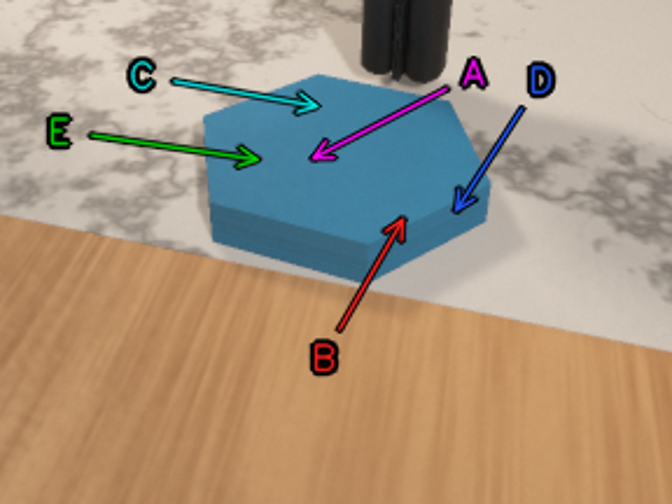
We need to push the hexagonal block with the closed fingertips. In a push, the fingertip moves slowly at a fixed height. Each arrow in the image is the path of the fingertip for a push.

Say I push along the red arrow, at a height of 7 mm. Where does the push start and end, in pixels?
From (339, 329) to (402, 219)

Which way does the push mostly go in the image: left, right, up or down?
up

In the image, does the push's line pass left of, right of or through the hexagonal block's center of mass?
Right of it

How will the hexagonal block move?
It slides, and turns counterclockwise by about 20° (seen from above).
